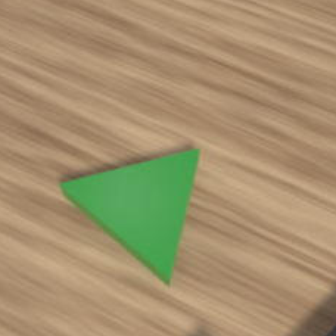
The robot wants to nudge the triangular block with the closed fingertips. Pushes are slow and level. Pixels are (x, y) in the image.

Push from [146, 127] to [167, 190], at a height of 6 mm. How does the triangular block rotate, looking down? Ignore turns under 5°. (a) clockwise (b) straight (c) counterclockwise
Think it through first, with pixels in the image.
In the image, it goes mostly down.
The center of mass is at [143, 206].
The push's line passes right of the center of mass.
Pushing down, right of the center of mass, turns it clockwise.
Answer: a
